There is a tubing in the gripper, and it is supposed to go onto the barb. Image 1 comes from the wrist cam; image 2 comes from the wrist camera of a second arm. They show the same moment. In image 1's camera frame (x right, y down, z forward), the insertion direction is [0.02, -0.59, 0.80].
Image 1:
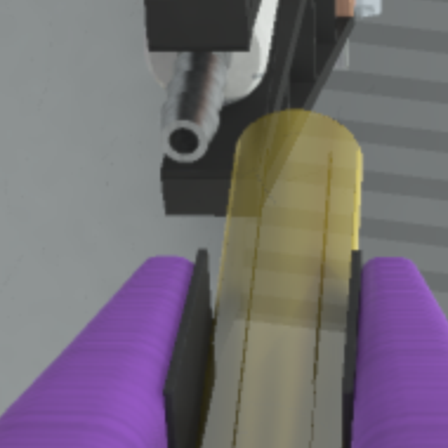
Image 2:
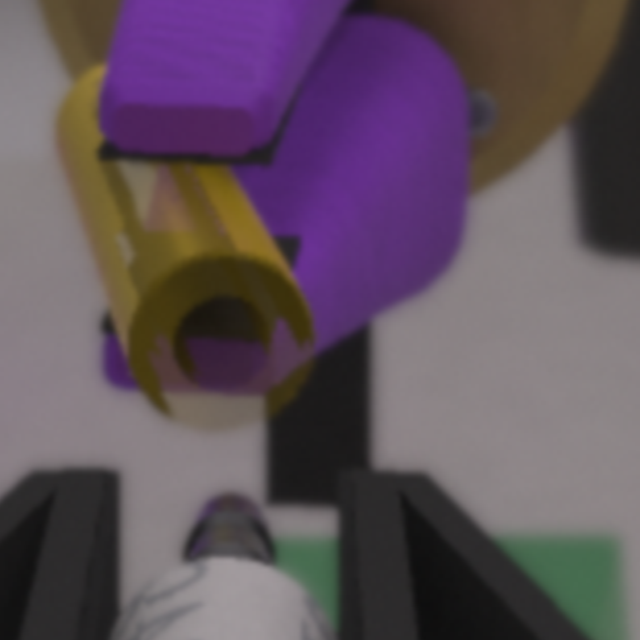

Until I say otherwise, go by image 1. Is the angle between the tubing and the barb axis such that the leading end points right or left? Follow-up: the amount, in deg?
Left, 2°

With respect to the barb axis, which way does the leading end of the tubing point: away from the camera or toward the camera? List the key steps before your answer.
If it were straight, the tubing would be seen about 30° from end-on
It's seen about 40° from end-on
Its rear end leans 40 - 30 = 10° away from the camera, so its leading end points toward the camera
Answer: Toward

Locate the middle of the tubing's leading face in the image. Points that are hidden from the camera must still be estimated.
[299, 158]

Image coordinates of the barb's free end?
[183, 141]

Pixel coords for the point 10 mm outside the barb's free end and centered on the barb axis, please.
[169, 201]

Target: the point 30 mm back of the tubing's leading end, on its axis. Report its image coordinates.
[274, 425]

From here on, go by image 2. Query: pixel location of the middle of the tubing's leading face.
[222, 343]

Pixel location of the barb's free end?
[231, 526]

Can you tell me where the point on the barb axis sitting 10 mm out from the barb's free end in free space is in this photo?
[234, 457]

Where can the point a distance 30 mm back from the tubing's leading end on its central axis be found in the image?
[155, 197]

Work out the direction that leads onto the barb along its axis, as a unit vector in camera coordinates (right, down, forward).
[-0.03, 0.15, -0.99]

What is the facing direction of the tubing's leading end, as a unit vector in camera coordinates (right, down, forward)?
[0.15, 0.14, -0.98]

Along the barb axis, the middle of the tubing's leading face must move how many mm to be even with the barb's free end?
2.0 mm

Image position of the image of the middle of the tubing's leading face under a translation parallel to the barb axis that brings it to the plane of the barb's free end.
[221, 355]

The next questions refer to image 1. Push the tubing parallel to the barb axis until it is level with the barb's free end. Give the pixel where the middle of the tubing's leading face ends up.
[300, 146]

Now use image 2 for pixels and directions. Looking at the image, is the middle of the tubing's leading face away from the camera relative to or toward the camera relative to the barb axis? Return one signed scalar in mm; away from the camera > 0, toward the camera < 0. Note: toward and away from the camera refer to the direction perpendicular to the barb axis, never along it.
-9.9

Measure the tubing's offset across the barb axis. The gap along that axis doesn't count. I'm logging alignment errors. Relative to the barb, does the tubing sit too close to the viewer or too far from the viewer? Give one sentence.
It sits too close to the viewer.
